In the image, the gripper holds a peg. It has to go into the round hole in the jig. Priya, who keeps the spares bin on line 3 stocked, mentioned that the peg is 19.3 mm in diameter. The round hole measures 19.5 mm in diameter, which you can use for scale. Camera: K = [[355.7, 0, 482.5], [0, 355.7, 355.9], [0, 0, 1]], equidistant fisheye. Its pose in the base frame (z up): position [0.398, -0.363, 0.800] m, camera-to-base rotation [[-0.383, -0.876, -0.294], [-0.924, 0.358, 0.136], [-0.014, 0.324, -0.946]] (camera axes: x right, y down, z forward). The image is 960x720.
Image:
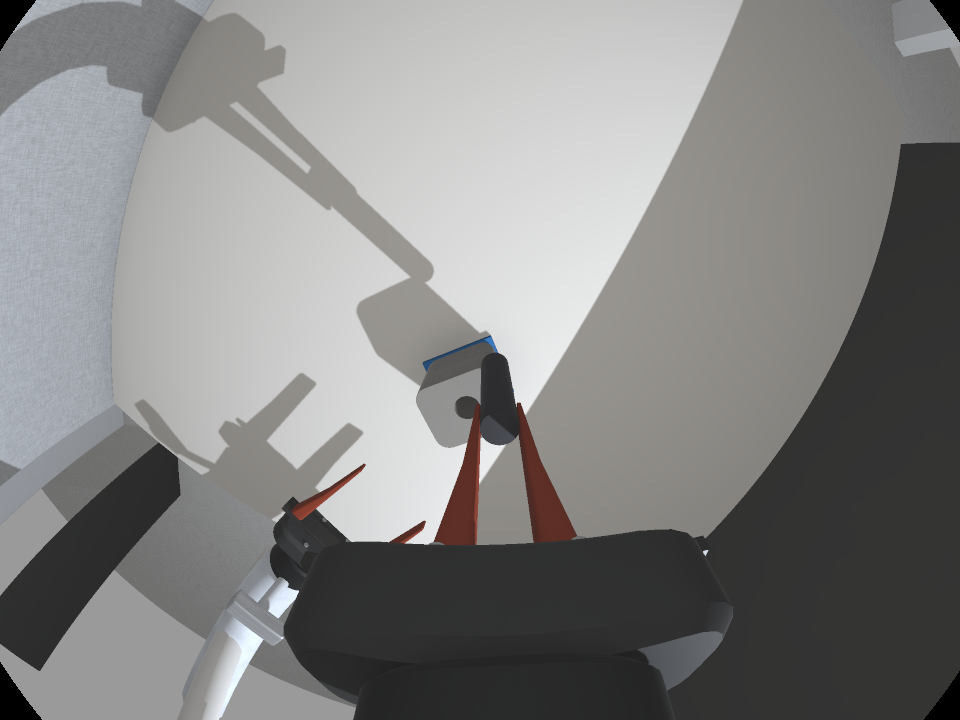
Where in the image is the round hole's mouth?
(467, 407)
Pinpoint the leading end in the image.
(494, 365)
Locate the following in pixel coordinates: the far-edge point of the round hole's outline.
(466, 419)
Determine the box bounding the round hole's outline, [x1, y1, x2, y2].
[454, 396, 480, 419]
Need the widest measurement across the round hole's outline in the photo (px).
26
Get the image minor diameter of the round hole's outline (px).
23
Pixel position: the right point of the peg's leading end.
(508, 366)
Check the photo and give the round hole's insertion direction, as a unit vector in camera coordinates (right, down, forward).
[0.01, -0.32, 0.95]
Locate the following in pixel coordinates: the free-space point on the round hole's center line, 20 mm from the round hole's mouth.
(465, 420)
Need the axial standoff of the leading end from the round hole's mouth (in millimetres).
2.6
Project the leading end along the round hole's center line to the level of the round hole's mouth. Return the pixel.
(494, 364)
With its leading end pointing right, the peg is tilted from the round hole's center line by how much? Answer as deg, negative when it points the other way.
-0.8
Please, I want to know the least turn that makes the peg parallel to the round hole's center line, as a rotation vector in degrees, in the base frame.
[0, 1, 0]
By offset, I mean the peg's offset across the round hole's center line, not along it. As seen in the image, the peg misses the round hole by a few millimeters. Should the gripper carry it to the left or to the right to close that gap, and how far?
To the left, 18.5 mm
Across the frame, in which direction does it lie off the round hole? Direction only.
right
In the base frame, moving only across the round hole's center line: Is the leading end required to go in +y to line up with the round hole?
Yes
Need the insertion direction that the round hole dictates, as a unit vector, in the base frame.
[0.00, 0.00, -1.00]
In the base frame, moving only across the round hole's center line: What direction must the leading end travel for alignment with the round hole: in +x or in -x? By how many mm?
24.5 mm -x
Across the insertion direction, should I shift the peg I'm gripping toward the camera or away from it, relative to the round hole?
I should shift it away from the camera.
